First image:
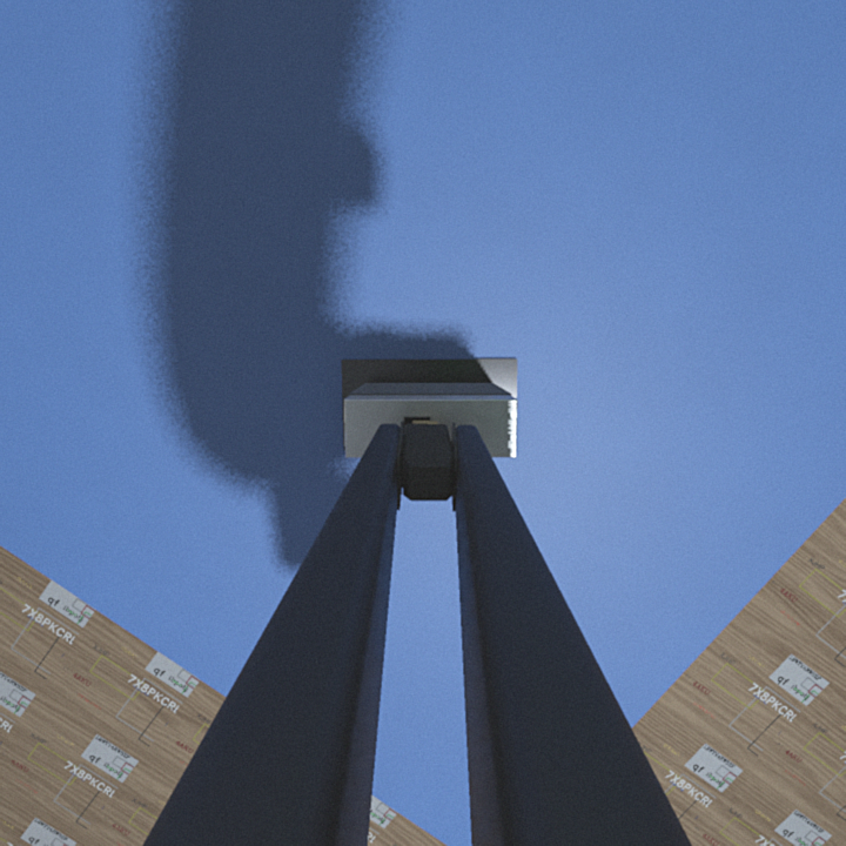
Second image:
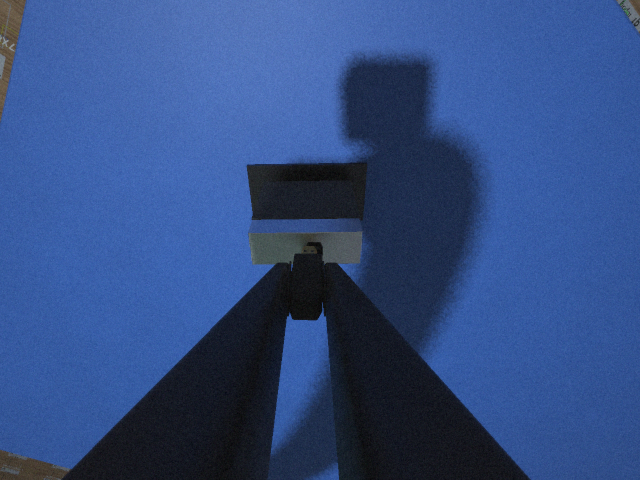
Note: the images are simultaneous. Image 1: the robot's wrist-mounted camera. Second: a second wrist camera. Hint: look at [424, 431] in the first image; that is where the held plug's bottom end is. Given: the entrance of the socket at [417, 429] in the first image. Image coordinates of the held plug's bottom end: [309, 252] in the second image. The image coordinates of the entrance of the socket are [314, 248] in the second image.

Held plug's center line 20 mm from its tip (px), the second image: [307, 272]
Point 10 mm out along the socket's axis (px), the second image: [314, 260]
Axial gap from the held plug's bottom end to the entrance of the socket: 3.3 mm

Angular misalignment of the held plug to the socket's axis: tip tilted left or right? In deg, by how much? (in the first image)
1° left

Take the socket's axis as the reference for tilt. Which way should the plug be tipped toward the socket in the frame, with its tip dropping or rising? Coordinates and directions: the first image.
dropping

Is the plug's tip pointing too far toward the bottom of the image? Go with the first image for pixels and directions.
No

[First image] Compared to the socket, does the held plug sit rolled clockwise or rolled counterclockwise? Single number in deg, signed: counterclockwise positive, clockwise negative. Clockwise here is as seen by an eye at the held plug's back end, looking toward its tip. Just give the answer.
-1

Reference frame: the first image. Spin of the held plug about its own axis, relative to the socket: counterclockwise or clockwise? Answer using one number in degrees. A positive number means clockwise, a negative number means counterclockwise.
1

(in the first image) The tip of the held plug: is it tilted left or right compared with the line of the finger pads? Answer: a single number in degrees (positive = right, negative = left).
-2
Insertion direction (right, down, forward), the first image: [0.01, -0.16, 0.99]

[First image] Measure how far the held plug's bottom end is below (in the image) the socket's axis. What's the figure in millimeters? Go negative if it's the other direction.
0.2

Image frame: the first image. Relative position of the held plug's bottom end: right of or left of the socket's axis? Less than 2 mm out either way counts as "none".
Right
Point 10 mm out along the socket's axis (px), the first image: [416, 434]
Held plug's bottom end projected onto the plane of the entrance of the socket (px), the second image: [309, 248]
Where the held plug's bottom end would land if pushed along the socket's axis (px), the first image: [424, 429]
